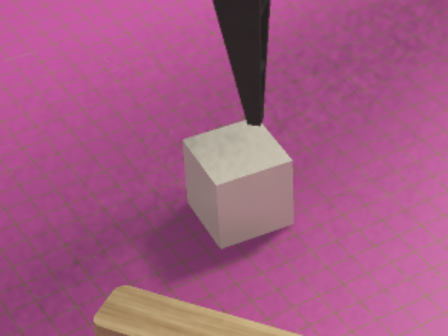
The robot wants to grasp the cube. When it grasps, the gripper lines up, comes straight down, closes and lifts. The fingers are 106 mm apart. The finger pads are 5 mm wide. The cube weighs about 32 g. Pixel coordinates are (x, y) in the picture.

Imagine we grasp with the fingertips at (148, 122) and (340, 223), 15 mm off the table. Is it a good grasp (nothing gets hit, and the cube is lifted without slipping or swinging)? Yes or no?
Yes
